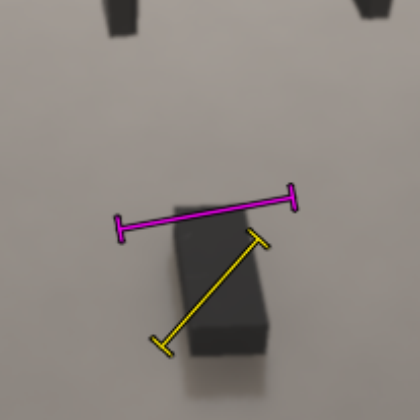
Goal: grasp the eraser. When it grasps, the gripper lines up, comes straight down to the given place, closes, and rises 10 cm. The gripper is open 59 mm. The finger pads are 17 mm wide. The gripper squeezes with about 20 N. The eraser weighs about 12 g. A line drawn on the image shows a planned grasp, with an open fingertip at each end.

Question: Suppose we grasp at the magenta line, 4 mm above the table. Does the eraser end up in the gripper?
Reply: No.
